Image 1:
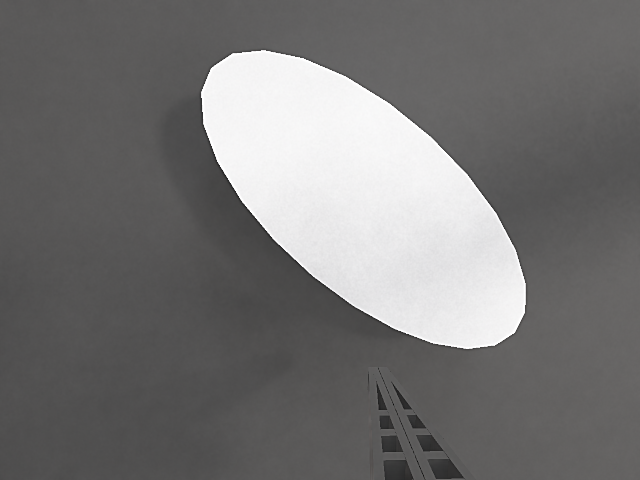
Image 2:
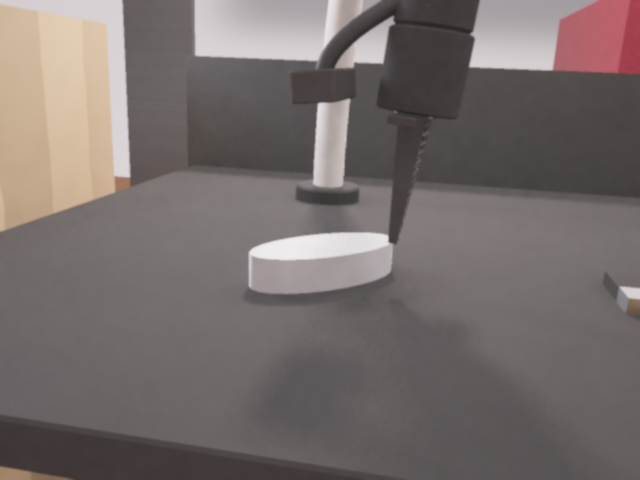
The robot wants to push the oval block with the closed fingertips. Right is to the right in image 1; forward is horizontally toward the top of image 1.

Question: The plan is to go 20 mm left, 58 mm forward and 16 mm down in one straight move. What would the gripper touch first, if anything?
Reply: The oval block
